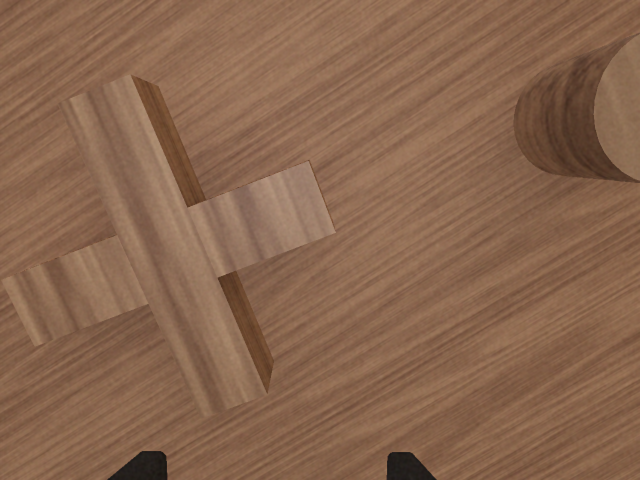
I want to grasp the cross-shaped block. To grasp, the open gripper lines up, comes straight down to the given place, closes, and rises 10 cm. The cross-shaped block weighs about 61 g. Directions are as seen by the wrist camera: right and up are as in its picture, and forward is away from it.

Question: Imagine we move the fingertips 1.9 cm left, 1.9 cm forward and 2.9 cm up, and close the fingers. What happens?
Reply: It's held firmly, and lifts cleanly.
